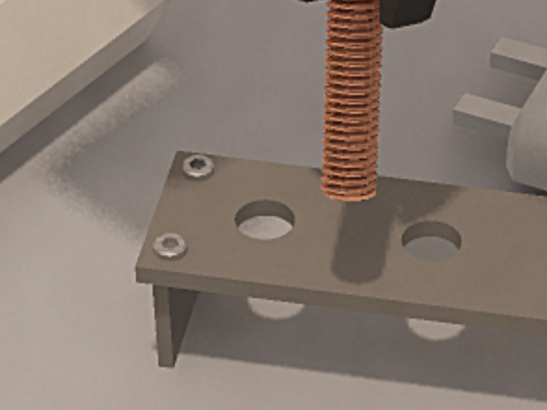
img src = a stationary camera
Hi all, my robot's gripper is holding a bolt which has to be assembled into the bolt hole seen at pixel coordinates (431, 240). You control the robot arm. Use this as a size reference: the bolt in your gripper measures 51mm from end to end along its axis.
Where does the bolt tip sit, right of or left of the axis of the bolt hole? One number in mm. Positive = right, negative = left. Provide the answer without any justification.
-15.3

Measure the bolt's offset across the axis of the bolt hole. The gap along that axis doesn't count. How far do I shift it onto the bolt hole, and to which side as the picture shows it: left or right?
15.3 mm to the right

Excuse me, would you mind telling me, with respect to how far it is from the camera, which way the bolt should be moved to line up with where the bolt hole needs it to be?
Farther from the camera

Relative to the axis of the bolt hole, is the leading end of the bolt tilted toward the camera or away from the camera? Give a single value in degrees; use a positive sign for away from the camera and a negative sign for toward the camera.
-21
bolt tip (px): [348, 192]
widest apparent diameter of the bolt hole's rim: 61 px
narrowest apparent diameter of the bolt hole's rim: 40 px
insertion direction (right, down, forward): [-0.02, 0.65, 0.76]
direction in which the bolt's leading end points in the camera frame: [-0.04, 0.88, 0.47]
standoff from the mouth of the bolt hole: 25.0 mm
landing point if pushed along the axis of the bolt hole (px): [347, 299]
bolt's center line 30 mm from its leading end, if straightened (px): [350, 51]
